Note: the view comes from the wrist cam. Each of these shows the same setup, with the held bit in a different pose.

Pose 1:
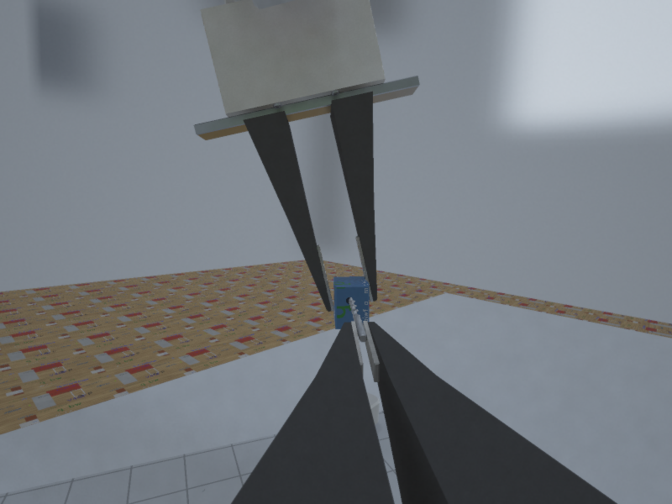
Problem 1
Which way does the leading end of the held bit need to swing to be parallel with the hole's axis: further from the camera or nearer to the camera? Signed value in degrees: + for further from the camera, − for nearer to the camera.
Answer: 0
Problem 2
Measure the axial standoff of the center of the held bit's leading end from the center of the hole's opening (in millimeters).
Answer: 18.1 mm

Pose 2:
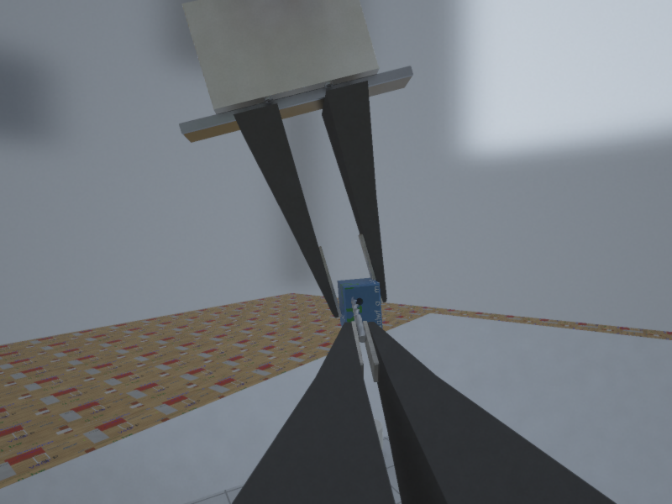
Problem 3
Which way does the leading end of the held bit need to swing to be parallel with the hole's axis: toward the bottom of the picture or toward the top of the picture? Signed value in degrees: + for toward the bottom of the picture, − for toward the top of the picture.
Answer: 6
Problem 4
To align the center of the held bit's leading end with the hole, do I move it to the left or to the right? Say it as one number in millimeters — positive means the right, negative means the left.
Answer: 3.2
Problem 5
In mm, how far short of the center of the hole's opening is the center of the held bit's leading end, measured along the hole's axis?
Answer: Hard to tell from nearly end-on: about 0 to 11 mm. A look from the side would settle it.

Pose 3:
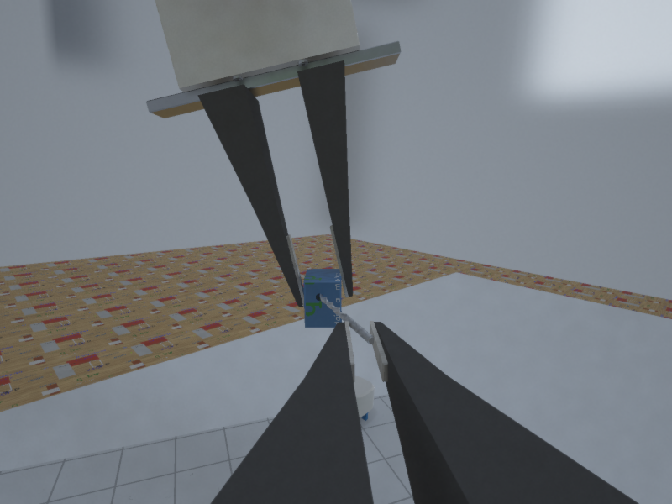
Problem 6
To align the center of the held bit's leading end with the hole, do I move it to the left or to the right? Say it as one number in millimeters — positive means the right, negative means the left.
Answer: -0.8
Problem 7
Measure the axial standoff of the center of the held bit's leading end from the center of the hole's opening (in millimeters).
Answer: 2.9 mm

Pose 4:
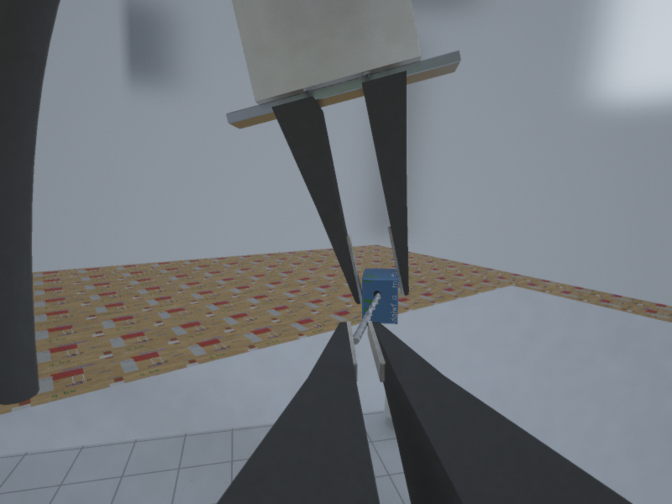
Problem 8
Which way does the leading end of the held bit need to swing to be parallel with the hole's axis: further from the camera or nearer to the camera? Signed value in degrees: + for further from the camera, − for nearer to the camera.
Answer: 2
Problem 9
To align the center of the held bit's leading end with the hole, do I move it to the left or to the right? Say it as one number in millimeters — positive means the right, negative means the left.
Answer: -1.2
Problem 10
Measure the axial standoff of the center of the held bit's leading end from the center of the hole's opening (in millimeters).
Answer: 11.4 mm

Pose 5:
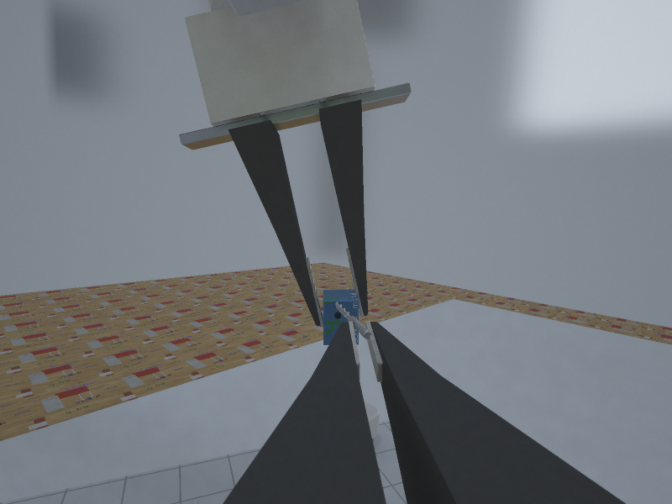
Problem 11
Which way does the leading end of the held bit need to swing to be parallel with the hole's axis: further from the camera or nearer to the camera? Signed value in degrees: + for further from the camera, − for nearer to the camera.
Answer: -2
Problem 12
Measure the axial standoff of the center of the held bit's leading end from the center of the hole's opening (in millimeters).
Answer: 10.1 mm

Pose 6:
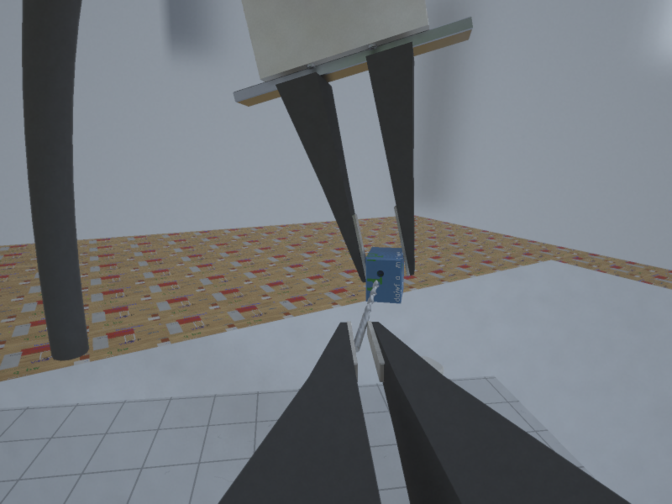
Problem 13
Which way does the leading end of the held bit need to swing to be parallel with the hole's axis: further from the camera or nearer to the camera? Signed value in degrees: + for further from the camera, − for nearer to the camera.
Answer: 8
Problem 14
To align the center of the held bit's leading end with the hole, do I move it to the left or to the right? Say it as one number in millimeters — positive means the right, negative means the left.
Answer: 0.0
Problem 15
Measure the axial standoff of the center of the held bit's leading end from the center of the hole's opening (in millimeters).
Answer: 15.7 mm

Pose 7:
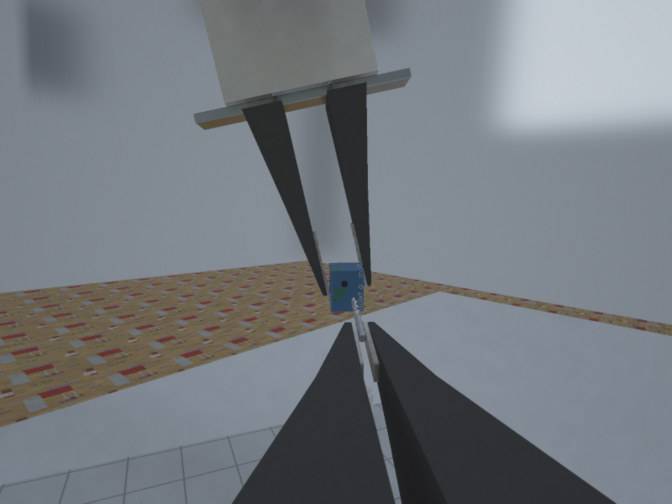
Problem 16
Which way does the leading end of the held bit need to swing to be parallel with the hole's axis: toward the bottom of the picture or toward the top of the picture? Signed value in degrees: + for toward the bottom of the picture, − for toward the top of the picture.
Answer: 0
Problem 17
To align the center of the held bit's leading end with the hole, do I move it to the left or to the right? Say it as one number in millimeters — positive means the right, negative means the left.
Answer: -3.0
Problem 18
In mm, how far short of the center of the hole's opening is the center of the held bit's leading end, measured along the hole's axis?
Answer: Hard to tell from nearly end-on: about 16 to 39 mm. A look from the side would settle it.
